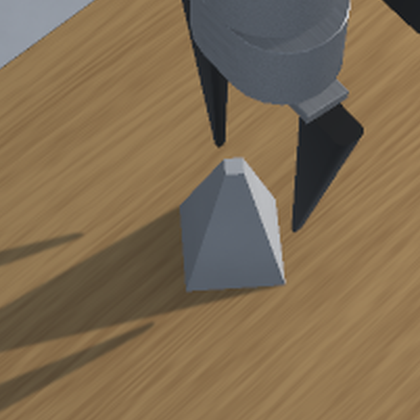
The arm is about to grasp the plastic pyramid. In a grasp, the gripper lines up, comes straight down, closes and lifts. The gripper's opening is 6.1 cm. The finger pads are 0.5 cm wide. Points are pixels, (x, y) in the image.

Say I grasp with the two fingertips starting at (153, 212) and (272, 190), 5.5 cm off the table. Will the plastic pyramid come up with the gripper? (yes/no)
yes
